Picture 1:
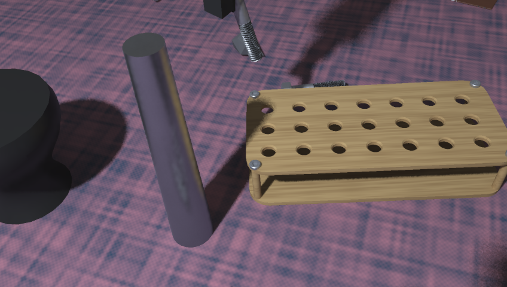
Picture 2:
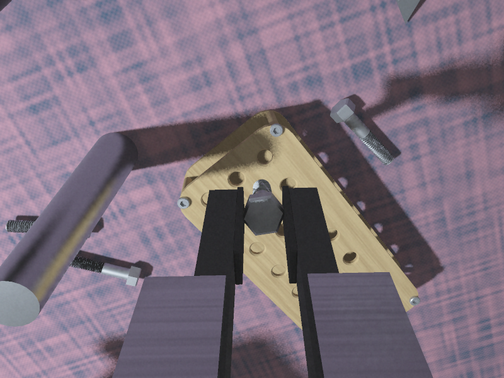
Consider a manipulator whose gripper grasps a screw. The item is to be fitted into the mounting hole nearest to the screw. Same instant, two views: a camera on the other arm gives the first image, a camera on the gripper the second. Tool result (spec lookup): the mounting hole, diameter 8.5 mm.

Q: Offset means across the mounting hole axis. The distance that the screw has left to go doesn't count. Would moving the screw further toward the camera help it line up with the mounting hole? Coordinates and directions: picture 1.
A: No
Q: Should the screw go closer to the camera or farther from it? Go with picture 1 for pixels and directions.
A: Farther
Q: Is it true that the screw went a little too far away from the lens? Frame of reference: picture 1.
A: No
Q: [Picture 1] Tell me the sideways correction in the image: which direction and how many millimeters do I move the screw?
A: Right, 4.9 mm
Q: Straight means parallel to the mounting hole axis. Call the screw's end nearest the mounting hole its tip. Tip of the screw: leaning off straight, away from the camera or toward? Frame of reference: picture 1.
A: Toward
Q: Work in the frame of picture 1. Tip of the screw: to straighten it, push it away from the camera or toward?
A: Away
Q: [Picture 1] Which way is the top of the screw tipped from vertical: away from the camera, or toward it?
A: away
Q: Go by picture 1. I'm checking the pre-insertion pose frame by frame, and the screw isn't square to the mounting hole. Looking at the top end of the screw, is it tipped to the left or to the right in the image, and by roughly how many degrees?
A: To the left, about 13.5°
